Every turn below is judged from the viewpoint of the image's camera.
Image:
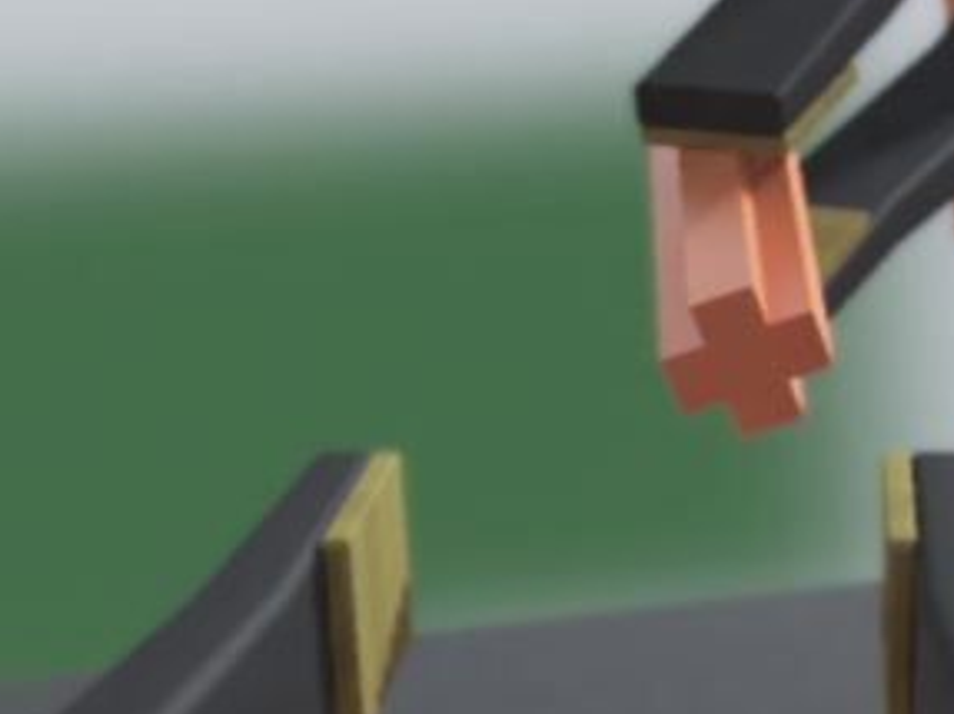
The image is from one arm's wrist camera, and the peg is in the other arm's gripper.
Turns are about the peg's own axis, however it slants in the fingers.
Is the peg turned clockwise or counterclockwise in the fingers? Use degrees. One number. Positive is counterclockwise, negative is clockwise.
+14
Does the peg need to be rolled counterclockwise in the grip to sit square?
no
